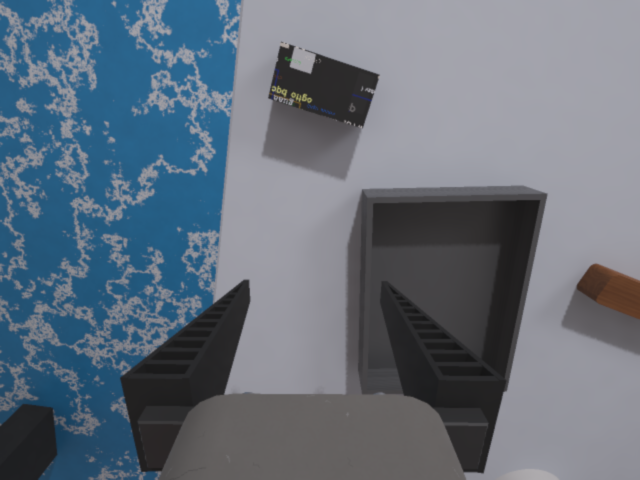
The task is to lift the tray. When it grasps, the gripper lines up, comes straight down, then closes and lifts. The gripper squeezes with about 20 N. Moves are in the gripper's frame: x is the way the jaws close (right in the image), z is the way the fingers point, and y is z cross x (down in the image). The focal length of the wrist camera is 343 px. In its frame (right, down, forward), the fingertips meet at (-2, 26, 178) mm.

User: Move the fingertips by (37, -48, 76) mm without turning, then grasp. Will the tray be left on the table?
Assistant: Yes
